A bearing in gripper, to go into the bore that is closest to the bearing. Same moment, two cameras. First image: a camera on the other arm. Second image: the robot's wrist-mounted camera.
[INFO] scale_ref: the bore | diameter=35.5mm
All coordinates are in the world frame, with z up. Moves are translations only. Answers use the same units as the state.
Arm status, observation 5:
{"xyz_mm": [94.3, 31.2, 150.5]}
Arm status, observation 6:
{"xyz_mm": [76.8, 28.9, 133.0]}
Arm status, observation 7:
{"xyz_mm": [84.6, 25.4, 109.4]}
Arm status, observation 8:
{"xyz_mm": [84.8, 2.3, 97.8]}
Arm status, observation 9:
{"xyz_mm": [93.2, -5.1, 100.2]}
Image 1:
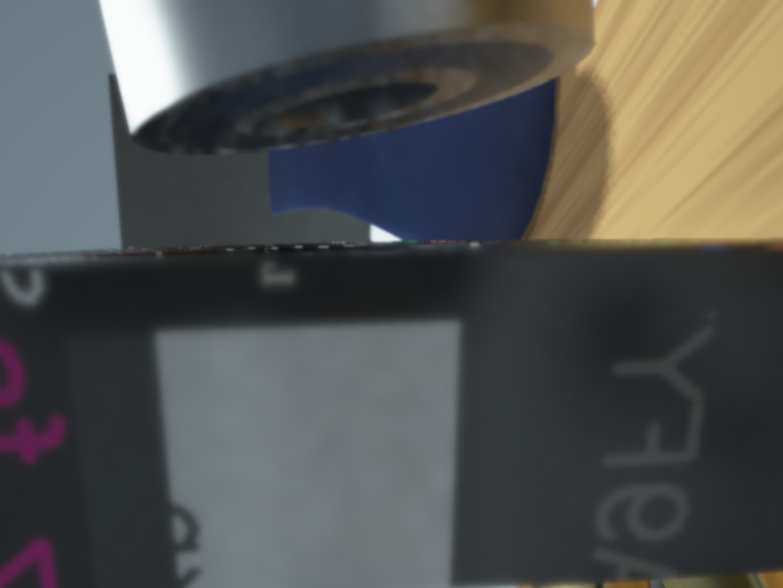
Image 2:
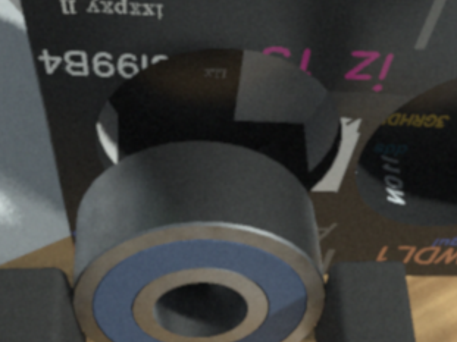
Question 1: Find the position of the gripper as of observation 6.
[76.8, 28.9, 133.0]

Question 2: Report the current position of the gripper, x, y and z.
[93.2, -5.1, 100.2]
